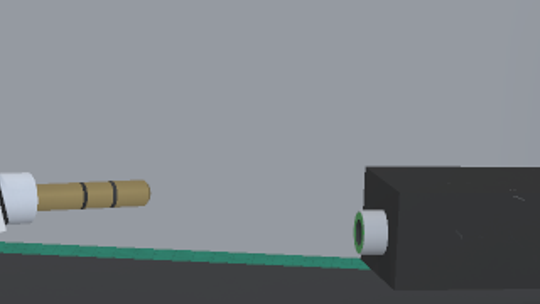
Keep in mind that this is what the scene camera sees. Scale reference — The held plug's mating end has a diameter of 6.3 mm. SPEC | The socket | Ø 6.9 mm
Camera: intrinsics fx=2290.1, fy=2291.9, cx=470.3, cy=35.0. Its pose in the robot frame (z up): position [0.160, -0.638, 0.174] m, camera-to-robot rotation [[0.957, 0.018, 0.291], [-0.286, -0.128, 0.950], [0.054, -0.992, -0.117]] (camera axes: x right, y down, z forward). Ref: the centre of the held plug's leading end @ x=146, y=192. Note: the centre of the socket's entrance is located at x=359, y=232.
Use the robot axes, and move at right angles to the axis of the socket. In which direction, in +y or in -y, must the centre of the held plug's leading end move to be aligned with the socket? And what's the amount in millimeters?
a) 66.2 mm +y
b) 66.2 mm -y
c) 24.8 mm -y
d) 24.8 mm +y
d
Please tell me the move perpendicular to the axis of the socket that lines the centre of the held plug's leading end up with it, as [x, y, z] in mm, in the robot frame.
[0.0, 24.8, -15.5]
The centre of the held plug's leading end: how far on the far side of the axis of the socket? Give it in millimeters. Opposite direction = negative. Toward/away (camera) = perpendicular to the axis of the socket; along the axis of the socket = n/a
-27.4
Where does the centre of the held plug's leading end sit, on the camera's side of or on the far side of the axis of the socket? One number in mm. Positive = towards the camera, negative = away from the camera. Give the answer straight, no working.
27.4
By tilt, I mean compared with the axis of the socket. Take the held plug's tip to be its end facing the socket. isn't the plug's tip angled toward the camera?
no
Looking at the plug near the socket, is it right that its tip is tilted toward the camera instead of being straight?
No
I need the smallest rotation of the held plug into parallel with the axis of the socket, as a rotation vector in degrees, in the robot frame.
[0, -1, -15]
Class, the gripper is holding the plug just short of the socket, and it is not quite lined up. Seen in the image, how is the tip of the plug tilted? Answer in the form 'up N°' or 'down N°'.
up 2.4°
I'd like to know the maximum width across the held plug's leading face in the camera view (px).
18
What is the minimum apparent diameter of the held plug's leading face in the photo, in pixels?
8
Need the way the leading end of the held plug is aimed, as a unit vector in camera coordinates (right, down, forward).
[0.85, 0.00, 0.53]
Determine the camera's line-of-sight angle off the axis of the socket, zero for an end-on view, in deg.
75.8
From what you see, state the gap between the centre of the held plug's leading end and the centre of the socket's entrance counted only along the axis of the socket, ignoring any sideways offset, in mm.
59.3
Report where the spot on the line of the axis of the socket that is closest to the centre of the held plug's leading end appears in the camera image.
x=129, y=234
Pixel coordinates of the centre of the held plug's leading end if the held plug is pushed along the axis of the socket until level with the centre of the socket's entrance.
x=386, y=192
